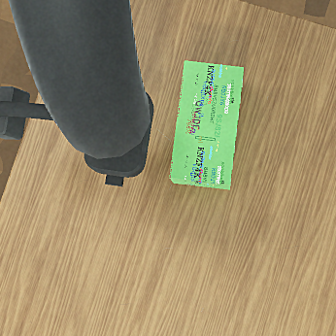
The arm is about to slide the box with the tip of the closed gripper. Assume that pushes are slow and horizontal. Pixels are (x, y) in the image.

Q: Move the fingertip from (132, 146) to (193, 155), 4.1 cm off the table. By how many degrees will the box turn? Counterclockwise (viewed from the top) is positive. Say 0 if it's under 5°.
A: 18
